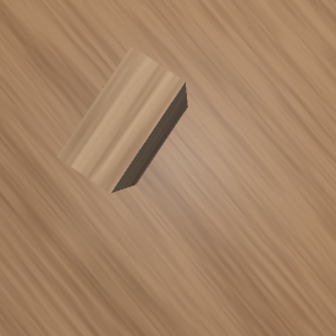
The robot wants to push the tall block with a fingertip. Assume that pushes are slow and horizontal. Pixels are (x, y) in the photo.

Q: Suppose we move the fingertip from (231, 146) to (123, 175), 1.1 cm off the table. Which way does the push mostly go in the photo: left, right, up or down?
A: left

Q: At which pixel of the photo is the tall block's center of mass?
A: (134, 127)

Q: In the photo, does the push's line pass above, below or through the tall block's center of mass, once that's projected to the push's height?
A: Below it

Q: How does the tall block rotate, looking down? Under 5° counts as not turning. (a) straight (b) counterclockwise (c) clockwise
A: c
